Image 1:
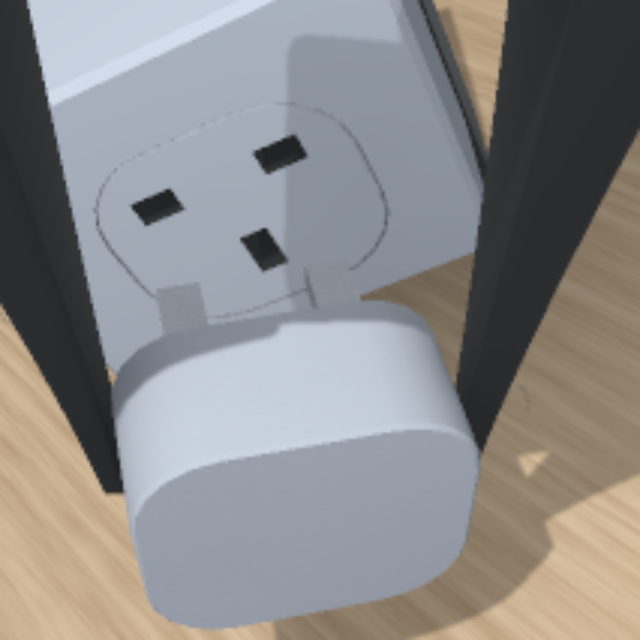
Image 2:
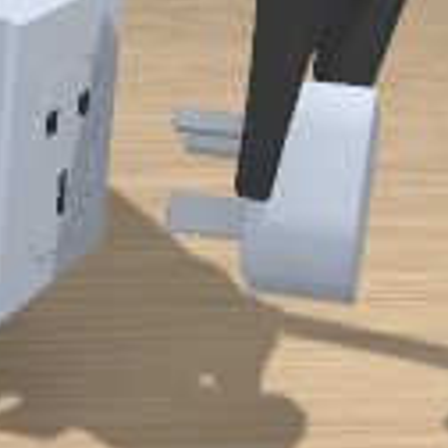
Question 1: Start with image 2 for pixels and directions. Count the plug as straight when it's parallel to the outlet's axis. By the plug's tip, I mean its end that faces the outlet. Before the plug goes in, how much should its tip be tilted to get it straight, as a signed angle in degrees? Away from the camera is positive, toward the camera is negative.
+6.3°
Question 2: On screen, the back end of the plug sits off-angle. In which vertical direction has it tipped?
Up
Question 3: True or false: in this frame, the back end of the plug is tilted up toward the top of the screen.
True
